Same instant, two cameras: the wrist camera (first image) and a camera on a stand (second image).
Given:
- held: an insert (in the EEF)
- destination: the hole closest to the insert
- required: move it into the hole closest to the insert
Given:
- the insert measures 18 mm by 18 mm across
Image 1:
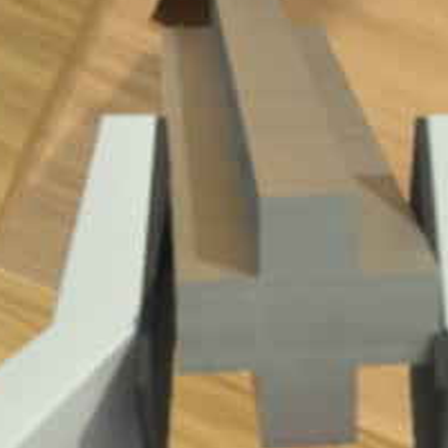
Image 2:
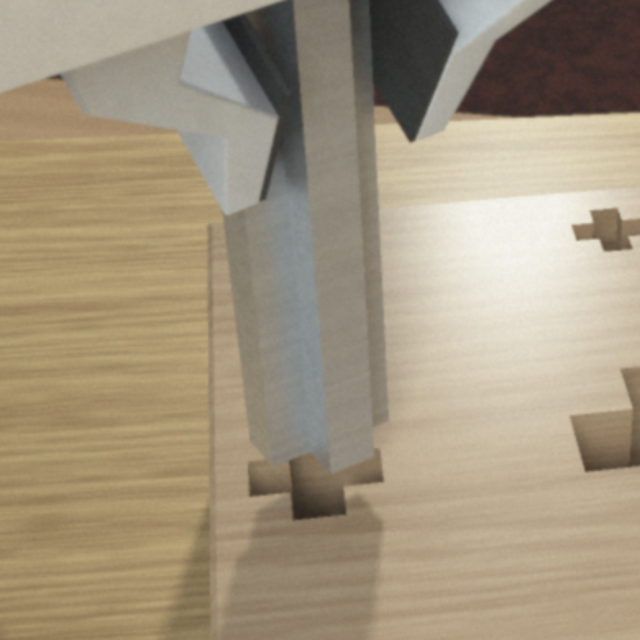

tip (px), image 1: [241, 55]
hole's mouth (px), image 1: [230, 33]
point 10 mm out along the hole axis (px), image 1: [231, 58]
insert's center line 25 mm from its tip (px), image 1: [258, 120]
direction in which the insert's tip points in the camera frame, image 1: [-0.10, -0.13, 0.99]
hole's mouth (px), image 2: [315, 471]
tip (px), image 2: [320, 431]
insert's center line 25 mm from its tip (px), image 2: [307, 276]
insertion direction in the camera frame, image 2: [-0.02, 0.75, 0.67]
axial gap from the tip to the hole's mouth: 7.4 mm
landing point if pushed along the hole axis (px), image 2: [325, 470]
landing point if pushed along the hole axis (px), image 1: [241, 36]
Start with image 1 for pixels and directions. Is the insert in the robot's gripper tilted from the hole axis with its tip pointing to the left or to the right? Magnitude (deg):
left, 3 deg
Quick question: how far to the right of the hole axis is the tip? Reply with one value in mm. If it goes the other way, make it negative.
1.2
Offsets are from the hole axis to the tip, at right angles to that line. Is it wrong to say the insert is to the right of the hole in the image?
No
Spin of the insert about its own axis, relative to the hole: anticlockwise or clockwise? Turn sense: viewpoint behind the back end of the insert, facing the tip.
anticlockwise
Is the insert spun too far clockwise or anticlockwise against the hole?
anticlockwise
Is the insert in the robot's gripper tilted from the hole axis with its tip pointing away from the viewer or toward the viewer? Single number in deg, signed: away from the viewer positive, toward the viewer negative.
2
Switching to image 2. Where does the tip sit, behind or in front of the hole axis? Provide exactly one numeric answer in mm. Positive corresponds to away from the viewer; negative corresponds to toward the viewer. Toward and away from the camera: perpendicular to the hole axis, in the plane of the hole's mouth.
0.1
